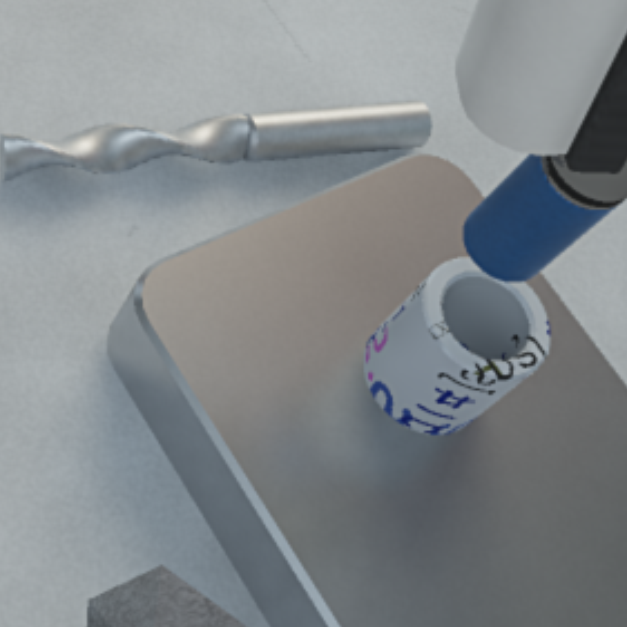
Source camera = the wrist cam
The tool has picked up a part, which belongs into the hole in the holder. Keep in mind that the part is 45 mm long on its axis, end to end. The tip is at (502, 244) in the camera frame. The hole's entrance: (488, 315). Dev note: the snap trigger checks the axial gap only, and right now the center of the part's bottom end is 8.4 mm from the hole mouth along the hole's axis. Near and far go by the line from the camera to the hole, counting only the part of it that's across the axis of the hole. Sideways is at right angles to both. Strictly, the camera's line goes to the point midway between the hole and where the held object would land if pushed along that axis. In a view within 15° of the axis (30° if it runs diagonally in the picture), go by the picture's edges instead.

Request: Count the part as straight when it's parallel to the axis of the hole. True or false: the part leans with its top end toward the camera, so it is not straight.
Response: True
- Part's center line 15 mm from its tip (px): (566, 185)
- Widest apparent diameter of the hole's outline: 98 px
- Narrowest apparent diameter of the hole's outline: 72 px
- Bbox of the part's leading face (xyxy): [462, 207, 541, 282]
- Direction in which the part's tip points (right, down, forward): [-0.17, 0.45, 0.88]
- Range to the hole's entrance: 18.5 cm
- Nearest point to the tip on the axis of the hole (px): (522, 284)
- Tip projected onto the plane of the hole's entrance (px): (469, 276)
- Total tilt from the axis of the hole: 4°
